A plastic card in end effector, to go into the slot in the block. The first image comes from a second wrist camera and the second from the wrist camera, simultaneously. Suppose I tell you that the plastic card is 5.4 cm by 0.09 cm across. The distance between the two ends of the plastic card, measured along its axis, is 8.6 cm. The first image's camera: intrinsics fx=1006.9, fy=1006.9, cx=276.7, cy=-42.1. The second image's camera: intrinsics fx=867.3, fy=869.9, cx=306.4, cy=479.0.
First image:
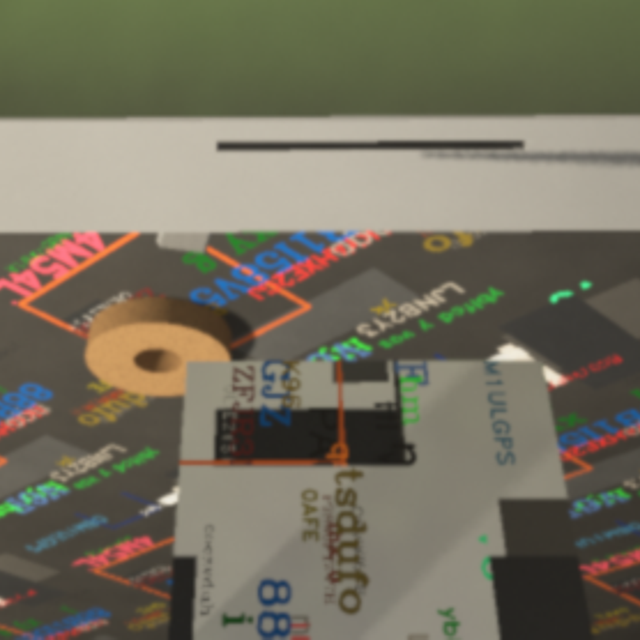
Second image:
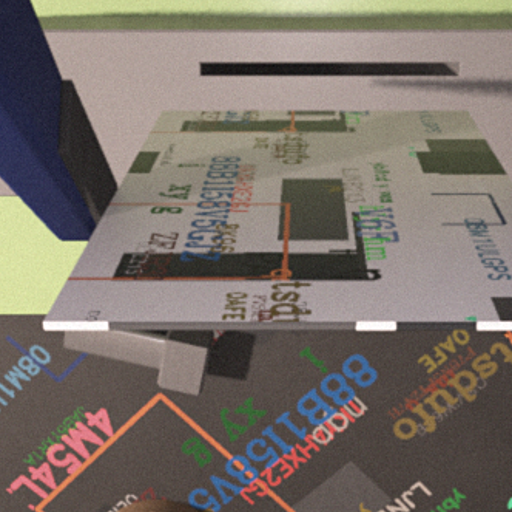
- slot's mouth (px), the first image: (371, 146)
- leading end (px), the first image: (364, 361)
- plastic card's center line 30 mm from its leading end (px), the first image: (376, 587)
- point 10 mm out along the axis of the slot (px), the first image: (375, 191)
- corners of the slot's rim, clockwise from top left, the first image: (217, 142), (527, 140), (525, 149), (217, 151)
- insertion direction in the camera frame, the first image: [0.01, -0.65, 0.76]
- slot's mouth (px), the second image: (330, 69)
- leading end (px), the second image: (314, 112)
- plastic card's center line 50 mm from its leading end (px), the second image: (317, 205)
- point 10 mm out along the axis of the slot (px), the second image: (331, 74)
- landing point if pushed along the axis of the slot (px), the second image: (313, 84)
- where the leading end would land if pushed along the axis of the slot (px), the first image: (351, 156)
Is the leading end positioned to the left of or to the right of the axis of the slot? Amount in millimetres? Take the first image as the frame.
left, 4 mm
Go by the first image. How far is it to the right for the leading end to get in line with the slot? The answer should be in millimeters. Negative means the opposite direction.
+4
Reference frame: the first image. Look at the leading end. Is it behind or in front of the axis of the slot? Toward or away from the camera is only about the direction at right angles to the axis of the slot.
behind
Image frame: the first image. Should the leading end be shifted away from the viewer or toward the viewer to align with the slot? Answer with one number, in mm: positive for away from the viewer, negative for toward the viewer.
-3
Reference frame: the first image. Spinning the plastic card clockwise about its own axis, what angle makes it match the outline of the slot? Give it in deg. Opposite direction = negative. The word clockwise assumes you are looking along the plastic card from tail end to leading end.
0
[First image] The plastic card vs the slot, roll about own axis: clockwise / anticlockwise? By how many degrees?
0°
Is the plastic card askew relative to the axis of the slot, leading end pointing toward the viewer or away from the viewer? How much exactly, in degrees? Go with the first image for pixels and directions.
toward, 5°
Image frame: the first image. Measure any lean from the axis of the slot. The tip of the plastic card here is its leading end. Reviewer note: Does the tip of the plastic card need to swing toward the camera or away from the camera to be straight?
The tip needs to swing 5° away from the camera.
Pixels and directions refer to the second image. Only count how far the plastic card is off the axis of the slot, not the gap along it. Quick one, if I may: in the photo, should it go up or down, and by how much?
Up, 3 mm
